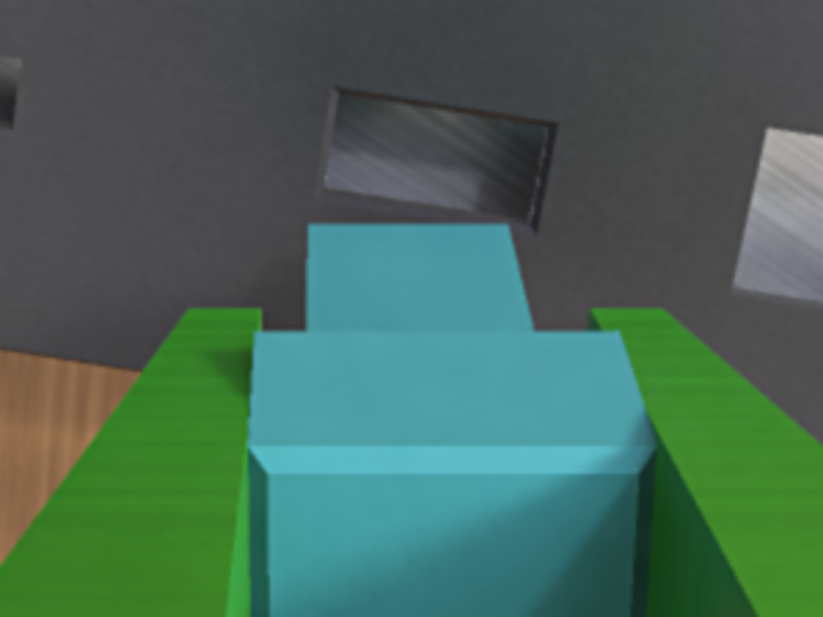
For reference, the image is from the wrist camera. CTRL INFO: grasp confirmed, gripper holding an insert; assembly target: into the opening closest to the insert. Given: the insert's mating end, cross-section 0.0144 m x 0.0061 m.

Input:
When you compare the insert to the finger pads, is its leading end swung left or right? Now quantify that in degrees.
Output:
0 degrees
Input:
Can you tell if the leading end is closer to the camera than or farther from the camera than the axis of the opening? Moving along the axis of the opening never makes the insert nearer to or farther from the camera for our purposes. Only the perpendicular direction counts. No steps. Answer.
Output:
farther
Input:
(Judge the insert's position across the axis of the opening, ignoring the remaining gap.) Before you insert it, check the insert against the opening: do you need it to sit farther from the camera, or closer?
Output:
Closer
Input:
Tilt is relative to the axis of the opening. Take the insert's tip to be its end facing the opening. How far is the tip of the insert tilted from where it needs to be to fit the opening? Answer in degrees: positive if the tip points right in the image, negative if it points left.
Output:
-3°
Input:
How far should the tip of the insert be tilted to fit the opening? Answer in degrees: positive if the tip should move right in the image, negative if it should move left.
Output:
+3°
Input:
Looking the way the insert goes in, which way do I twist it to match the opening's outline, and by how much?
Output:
Clockwise, 9°
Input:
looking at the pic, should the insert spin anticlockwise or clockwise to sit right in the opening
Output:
clockwise
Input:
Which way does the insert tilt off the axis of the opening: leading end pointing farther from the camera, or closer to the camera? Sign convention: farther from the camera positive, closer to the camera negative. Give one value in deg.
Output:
-5
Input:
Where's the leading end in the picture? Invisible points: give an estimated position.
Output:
(406, 259)
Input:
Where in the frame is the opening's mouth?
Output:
(435, 161)
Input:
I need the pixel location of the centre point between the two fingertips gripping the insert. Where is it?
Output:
(423, 382)
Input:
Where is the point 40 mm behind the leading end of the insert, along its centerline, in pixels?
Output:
(437, 528)
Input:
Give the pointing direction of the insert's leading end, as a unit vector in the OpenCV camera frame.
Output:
[0.00, -0.36, 0.93]
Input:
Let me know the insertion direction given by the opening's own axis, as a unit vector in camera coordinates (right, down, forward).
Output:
[0.05, -0.29, 0.96]
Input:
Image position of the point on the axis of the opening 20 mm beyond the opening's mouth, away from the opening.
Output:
(436, 237)
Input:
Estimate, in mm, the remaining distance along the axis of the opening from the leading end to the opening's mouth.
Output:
Hard to tell from nearly end-on: about 0 to 14 mm. A look from the side would help.
